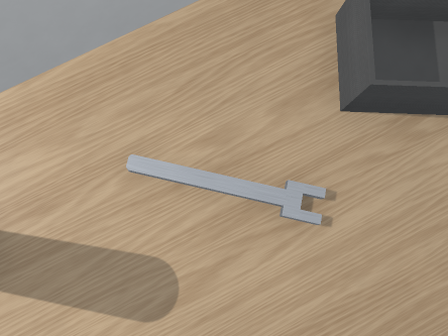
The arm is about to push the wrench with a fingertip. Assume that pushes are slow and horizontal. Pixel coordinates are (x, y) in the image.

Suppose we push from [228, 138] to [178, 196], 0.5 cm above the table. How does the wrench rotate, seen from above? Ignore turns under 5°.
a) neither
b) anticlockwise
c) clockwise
b
